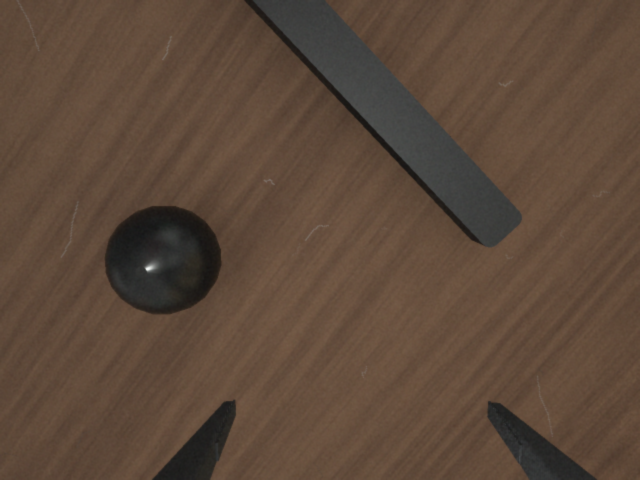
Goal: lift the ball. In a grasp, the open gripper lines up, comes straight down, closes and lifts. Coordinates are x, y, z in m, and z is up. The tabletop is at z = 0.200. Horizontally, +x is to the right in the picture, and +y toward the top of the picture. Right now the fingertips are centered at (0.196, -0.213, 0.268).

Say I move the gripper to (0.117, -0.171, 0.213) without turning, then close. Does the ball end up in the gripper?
Yes
